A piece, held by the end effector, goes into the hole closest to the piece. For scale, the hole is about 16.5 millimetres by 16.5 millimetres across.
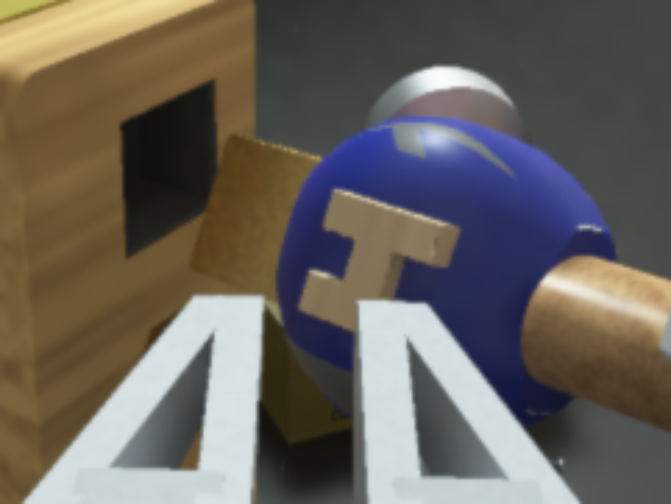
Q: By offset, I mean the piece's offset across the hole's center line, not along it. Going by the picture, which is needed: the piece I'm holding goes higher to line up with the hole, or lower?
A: higher

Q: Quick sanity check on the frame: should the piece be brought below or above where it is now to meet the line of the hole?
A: Above

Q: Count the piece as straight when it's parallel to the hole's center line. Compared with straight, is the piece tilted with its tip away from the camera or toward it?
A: It's tilted with its tip away from the camera.

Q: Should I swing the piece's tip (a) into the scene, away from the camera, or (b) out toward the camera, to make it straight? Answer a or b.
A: b

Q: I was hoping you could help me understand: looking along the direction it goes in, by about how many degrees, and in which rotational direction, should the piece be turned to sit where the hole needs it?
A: 28.1° counterclockwise

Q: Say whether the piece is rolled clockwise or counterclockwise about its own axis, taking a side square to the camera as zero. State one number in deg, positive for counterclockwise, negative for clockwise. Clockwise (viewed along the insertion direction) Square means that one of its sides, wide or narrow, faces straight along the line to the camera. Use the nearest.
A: 4.7

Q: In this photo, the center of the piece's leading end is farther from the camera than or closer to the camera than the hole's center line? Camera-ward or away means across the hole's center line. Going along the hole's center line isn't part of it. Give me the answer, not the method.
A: farther

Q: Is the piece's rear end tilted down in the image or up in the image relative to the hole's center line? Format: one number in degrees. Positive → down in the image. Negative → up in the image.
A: 1.1
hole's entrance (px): [172, 166]
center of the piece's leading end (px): [246, 207]
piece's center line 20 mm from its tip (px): [389, 257]
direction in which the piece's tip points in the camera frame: [-0.81, -0.20, 0.54]
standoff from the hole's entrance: 11 mm
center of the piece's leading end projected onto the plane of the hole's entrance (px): [171, 183]
